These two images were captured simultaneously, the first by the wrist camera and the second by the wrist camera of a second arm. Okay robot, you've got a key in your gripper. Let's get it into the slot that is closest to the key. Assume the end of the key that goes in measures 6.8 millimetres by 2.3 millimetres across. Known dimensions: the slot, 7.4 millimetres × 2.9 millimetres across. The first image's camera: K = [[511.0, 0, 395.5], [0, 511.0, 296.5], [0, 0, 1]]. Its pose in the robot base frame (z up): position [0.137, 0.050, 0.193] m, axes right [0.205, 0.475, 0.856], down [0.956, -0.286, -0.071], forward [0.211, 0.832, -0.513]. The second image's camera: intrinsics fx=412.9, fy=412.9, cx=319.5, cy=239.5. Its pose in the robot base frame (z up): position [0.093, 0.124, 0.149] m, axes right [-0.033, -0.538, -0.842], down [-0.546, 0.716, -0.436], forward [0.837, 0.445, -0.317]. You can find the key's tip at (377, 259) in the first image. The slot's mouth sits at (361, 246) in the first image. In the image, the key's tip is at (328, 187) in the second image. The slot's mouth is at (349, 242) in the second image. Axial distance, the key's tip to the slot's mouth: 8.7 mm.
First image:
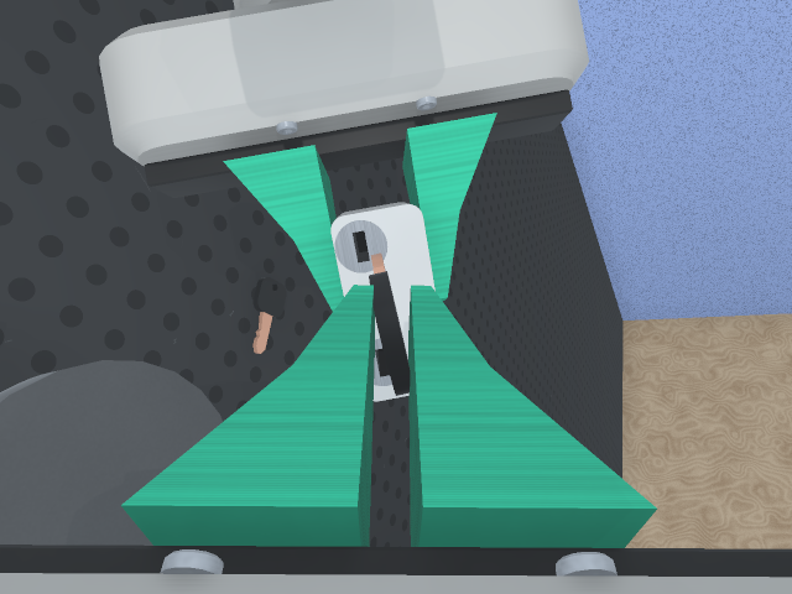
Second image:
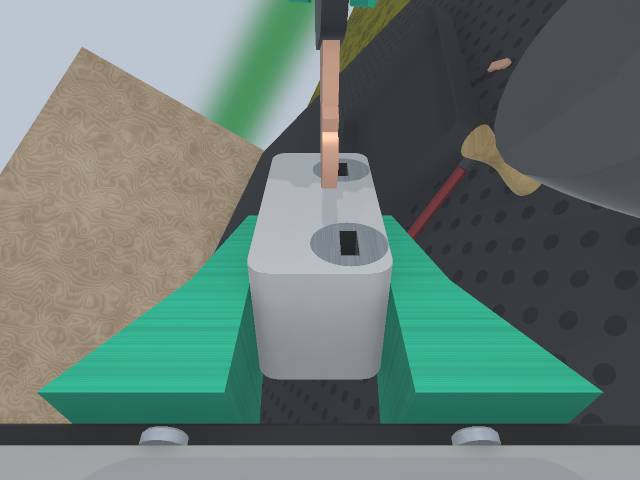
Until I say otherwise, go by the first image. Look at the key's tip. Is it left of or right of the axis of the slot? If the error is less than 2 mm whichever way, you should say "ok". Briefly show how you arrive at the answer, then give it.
Tip at (377, 259), slot at (361, 246)
Gap along the axis ≈ 8.7 mm
Pushed straight in, it lands at (376, 255)
Its miss has a component of 15.5 px right
Scale that way ≈ 4.14 px/mm
Offset = 15.5 / 4.14 = 3.7 mm
Answer: Right
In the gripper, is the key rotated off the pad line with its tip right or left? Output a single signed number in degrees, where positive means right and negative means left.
-6
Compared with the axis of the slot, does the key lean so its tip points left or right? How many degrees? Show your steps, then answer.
Tip at (377, 259)
30 mm back along its center line: (391, 332)
If it were straight, that would be at (382, 283)
The difference has a component of 9.5 px right
At about 5.81 px/mm, that's 9.5 / 5.81 = 1.6 mm
Its back end leans asin(1.6 / 30) = 3° that way, so its tip points left
Answer: 3° left
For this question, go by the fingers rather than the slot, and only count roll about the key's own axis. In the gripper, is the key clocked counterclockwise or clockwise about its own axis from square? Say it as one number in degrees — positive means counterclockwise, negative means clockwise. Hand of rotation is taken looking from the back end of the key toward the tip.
+12
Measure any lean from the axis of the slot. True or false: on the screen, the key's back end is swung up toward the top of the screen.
False
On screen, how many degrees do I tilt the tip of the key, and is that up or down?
18°, down
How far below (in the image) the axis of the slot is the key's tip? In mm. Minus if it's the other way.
+2.0
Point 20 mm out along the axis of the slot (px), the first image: (360, 257)
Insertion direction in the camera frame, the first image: [-0.06, -0.20, 0.98]
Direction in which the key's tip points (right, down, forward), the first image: [-0.11, -0.49, 0.87]
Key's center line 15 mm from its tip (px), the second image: (329, 86)
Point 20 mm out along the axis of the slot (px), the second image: (354, 121)
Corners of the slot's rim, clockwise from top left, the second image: (339, 230), (356, 230), (359, 255), (341, 255)
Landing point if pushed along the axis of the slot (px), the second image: (328, 234)
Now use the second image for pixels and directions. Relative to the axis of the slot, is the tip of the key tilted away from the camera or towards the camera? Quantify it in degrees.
18° towards
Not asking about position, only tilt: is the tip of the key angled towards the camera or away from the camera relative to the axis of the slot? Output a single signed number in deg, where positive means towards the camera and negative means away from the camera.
+18
